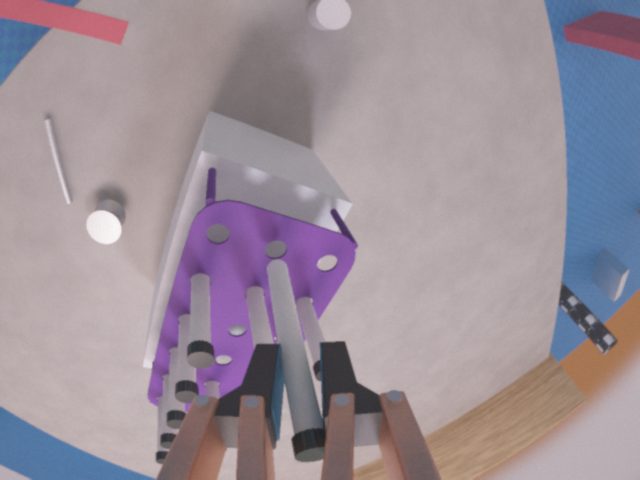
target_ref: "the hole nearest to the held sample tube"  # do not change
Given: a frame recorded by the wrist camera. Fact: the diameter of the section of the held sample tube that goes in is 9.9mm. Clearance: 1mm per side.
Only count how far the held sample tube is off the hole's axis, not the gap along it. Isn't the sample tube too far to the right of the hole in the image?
No
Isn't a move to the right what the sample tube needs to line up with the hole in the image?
Yes
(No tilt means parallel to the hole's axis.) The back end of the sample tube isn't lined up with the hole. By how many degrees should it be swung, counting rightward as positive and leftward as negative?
+3°
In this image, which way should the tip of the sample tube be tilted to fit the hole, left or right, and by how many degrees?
Left, 3 degrees
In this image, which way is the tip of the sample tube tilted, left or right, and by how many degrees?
Right, 3 degrees
